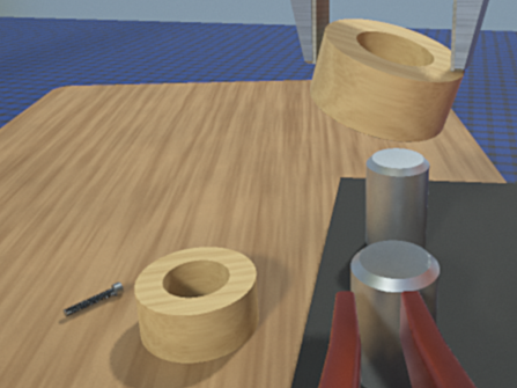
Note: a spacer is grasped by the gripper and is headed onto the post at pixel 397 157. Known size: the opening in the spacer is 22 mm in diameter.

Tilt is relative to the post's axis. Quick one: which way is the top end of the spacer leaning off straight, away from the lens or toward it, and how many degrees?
Toward the lens, 7°
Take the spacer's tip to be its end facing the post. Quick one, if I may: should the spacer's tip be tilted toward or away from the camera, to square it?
Toward
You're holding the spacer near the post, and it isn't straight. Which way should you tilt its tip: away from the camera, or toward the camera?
toward
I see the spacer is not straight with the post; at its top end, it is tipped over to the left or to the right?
It is tipped to the right.
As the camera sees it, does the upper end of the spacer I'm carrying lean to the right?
Yes
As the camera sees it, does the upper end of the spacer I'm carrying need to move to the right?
No
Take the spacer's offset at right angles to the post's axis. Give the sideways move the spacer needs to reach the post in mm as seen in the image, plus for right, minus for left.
+6.7 mm
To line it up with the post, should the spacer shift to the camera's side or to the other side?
the other side
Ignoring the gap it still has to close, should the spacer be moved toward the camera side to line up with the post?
No
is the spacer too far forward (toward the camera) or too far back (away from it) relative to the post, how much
too far forward, 26.1 mm
